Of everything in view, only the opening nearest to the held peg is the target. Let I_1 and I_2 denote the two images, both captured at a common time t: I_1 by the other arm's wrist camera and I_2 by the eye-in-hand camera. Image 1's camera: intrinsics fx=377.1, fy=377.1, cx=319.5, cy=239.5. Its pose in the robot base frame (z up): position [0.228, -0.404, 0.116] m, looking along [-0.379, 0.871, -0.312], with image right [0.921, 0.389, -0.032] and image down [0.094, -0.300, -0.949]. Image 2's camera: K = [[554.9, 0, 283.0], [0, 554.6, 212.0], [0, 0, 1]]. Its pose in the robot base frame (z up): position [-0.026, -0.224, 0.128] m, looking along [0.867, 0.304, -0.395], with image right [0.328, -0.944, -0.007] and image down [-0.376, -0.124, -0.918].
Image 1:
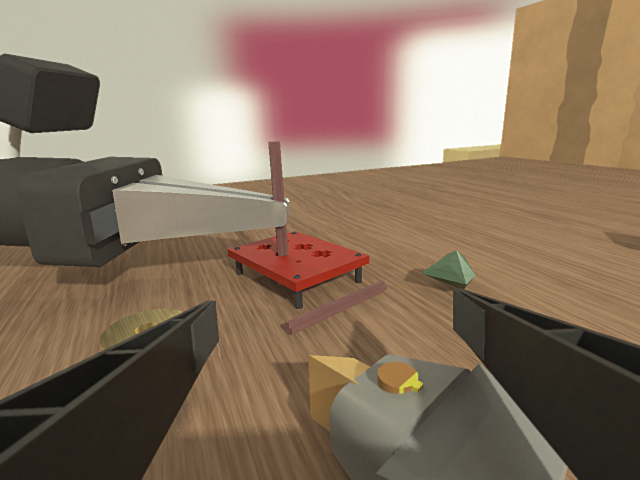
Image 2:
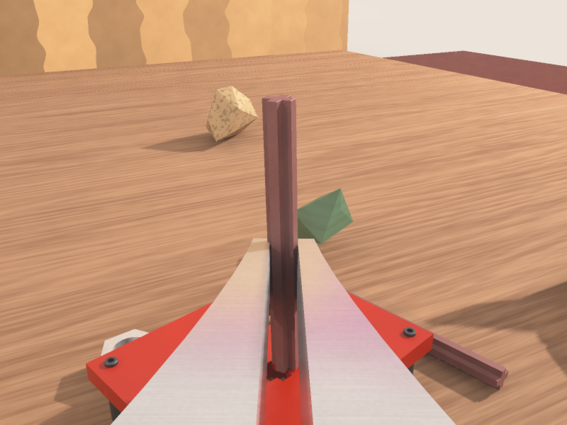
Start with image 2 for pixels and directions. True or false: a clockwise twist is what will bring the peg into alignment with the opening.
True

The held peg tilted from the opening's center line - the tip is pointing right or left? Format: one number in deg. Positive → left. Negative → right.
-1

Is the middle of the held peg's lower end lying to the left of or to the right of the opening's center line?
right

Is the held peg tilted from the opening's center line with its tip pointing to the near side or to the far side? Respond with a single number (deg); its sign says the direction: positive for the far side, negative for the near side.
+1

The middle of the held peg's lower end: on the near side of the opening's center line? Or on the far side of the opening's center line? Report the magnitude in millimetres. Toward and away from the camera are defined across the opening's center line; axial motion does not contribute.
far side, 2.5 mm

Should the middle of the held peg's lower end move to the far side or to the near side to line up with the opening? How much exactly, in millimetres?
near side, 2.5 mm

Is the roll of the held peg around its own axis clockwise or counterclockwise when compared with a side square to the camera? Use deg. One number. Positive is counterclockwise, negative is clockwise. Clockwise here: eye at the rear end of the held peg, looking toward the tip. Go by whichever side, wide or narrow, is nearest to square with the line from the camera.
-27

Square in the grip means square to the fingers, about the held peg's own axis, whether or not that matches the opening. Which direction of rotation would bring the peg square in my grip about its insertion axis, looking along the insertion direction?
Counterclockwise

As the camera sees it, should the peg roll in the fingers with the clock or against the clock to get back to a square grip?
against the clock
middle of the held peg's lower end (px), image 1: (283, 254)
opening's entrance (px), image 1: (280, 253)
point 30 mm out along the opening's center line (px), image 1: (277, 214)
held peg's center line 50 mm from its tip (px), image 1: (277, 186)
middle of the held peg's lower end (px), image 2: (285, 364)
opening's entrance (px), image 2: (276, 370)
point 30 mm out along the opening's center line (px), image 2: (275, 282)
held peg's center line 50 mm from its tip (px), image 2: (281, 211)
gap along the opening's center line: 0.2 mm
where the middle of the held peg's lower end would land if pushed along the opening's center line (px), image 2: (285, 365)
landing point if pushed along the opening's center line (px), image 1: (283, 255)
